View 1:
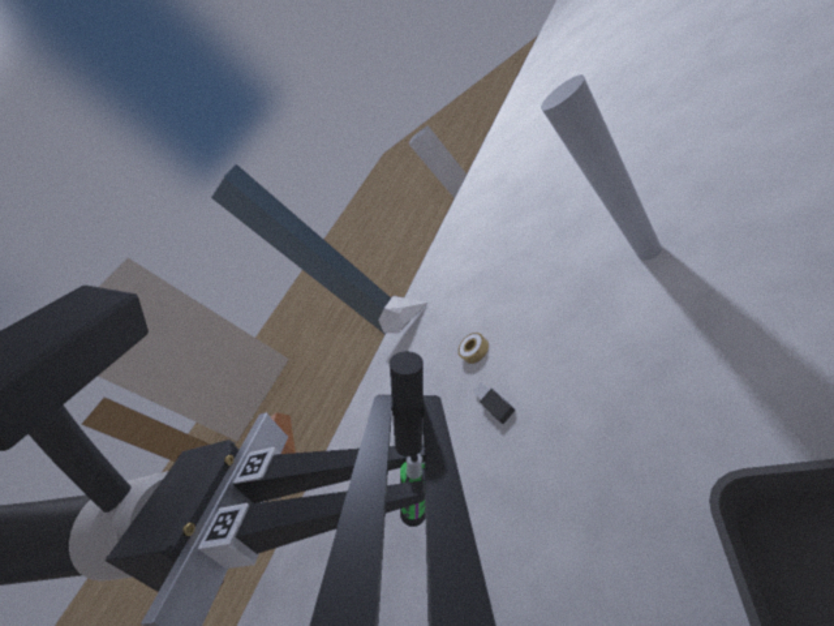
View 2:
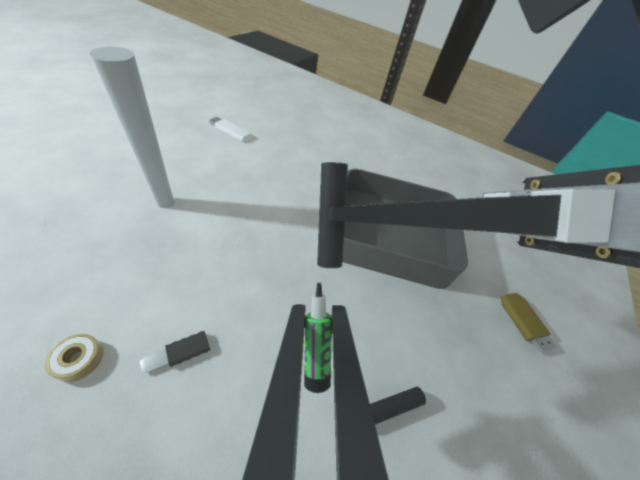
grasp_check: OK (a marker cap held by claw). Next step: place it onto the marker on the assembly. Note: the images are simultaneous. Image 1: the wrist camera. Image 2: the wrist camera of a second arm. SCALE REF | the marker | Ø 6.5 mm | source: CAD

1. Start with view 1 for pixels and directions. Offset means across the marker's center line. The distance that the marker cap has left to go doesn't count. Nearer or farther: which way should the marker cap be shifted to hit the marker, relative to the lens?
Farther
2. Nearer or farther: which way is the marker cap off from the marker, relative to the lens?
Nearer
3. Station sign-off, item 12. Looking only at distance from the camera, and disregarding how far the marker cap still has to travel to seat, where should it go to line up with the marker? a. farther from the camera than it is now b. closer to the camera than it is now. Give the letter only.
a
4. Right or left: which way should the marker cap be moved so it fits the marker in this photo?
right
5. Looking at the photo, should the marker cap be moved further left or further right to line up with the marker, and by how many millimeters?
Further right, 2.2 mm
